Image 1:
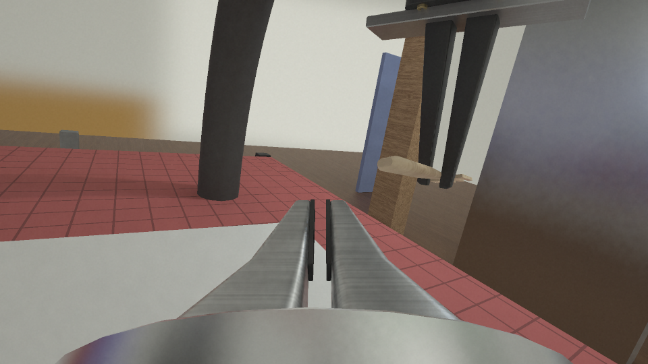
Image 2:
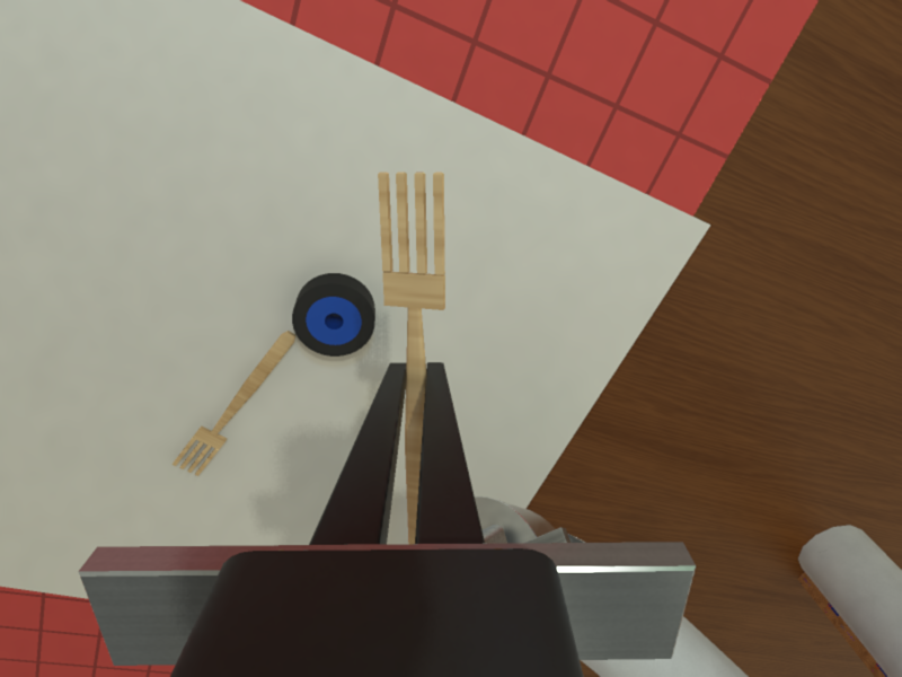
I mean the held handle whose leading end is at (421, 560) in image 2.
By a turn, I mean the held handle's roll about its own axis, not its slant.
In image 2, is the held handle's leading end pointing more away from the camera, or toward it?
away

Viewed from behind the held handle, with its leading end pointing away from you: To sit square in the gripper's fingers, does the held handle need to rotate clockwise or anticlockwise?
anticlockwise

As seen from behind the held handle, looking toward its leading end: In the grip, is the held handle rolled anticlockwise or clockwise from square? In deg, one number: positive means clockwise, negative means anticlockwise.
17.9

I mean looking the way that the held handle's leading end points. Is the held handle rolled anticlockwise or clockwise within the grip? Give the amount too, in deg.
17.9° clockwise
